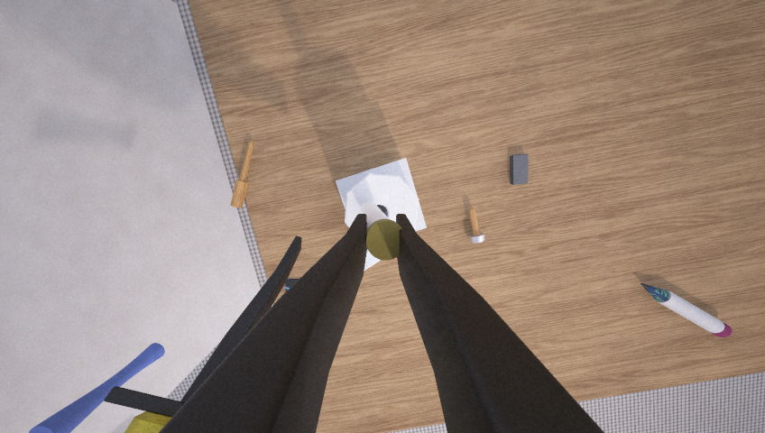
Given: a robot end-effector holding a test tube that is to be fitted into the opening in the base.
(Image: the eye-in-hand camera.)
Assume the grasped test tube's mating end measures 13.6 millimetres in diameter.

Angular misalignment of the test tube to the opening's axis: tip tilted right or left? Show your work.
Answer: Tip at x=369, y=209
50 mm back along its center line: x=374, y=220
If it were straight, that would be at x=365, y=220
The difference has a component of 9.8 px right
At about 1.67 px/mm, that's 9.8 / 1.67 = 5.9 mm
Its rear end leans asin(5.9 / 50) = 7° that way, so its tip points left
=> Left
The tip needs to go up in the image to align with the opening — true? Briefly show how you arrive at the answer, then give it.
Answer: Tip at x=369, y=209, opening at x=378, y=213
Gap along the axis ≈ 5.1 mm
Pushed straight in, it lands at x=369, y=209
Its miss has a component of 4.9 px up in the image
Scale that way ≈ 1.23 px/mm
Offset = 4.9 / 1.23 = 4.0 mm
=> No
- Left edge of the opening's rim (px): x=369, y=213
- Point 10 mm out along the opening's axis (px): x=378, y=215
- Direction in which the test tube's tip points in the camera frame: [-0.11, -0.17, 0.98]
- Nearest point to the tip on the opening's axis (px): x=378, y=214
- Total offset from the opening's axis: 8.4 mm
